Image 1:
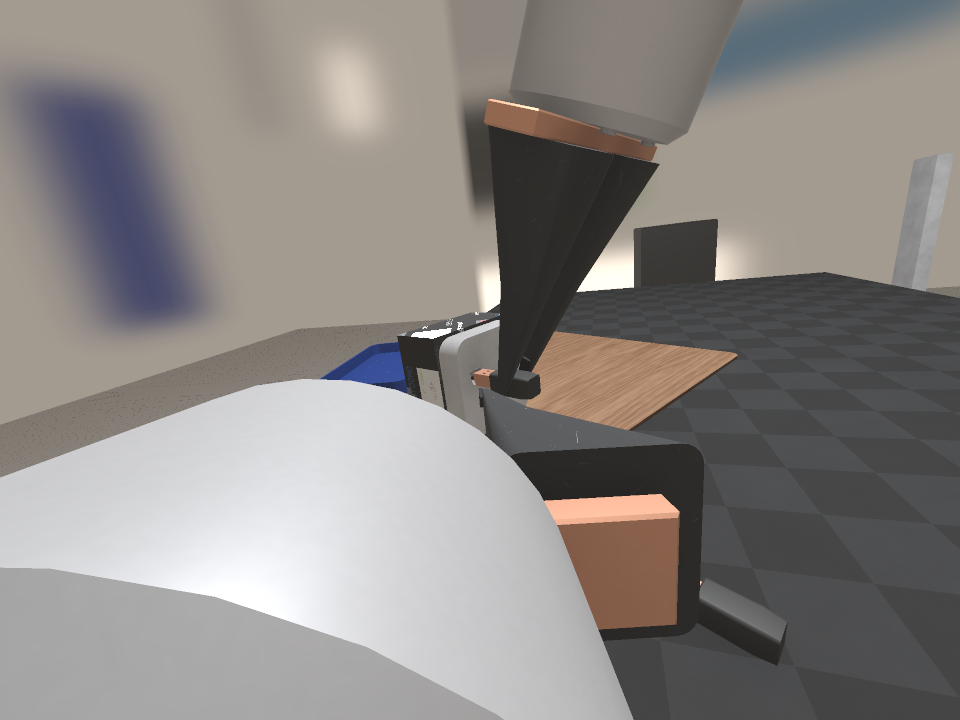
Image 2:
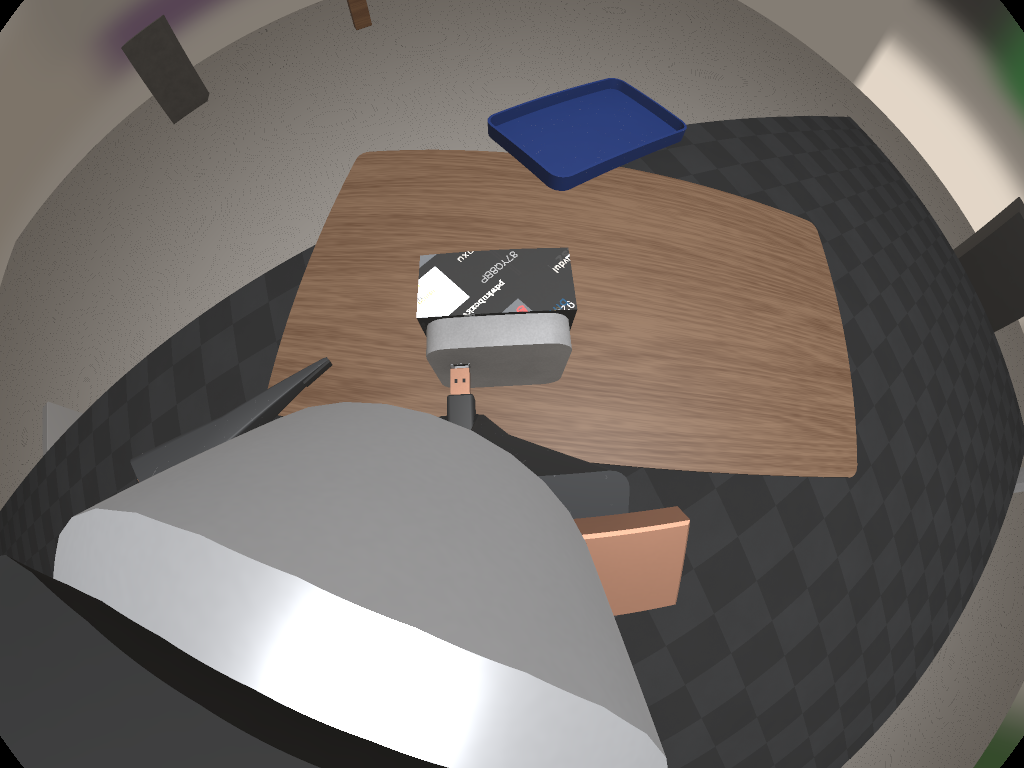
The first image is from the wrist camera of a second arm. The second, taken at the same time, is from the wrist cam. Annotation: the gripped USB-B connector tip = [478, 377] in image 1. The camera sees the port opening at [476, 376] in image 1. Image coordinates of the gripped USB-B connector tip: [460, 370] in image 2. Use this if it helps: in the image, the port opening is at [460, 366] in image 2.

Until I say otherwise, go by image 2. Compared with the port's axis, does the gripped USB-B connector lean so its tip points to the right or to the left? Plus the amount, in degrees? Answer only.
0.0 degrees
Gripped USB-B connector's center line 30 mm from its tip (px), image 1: [525, 385]
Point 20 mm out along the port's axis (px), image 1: [506, 381]
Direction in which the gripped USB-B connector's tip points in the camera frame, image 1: [-0.75, -0.10, 0.65]
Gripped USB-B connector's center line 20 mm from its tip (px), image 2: [461, 415]
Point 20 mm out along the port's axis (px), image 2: [461, 412]
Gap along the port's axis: 1.6 mm
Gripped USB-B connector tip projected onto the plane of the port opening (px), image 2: [460, 367]
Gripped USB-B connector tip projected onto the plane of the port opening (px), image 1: [476, 377]
